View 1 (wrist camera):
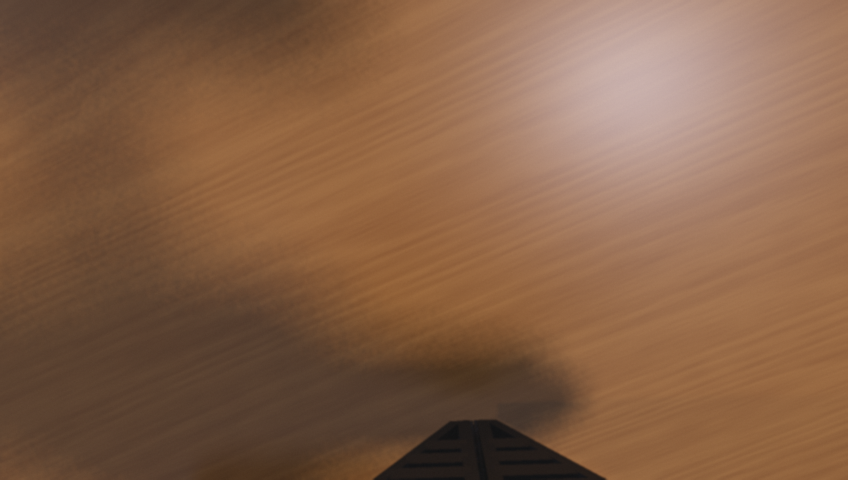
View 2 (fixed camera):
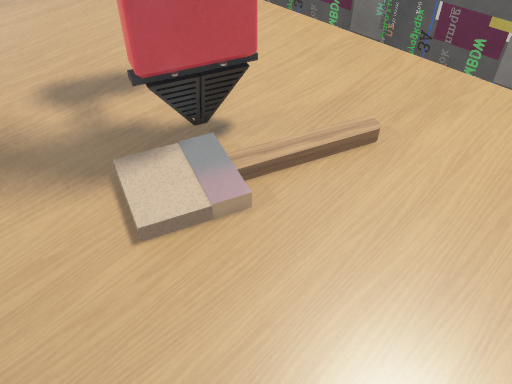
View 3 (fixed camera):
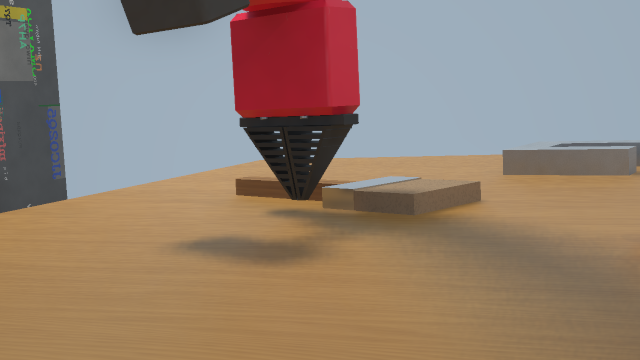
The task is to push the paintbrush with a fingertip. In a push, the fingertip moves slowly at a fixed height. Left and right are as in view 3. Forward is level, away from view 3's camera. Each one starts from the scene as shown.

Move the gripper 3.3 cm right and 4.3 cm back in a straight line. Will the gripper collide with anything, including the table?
No.

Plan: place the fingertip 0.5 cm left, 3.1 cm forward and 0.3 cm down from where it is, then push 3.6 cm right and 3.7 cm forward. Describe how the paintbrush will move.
It slides, and turns clockwise by about 20° (seen from above).

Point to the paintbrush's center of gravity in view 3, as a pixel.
(362, 192)
